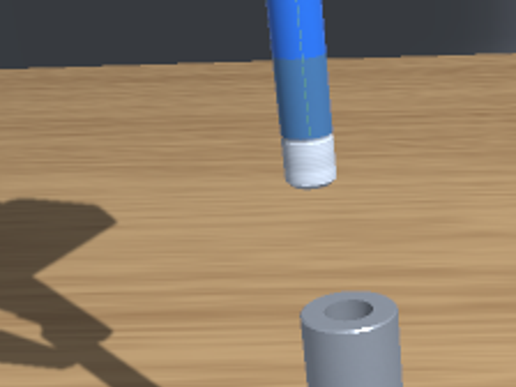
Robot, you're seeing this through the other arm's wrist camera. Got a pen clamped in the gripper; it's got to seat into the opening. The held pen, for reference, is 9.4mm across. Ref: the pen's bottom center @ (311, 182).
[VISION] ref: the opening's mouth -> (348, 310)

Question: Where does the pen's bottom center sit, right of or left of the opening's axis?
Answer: left
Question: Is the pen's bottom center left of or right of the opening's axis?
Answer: left
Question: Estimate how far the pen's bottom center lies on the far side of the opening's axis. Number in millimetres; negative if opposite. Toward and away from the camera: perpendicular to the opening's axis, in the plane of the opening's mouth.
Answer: -7
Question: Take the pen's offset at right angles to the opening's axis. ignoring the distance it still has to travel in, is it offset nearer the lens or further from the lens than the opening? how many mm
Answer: nearer the lens, 7 mm
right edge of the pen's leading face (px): (331, 181)
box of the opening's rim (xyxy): [324, 299, 373, 320]
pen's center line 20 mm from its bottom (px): (301, 74)
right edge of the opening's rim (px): (373, 307)
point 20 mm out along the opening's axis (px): (340, 216)
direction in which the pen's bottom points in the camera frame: [0.04, 0.89, 0.44]
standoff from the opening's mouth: 29 mm
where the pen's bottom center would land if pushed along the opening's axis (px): (325, 326)
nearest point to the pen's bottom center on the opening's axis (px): (336, 169)
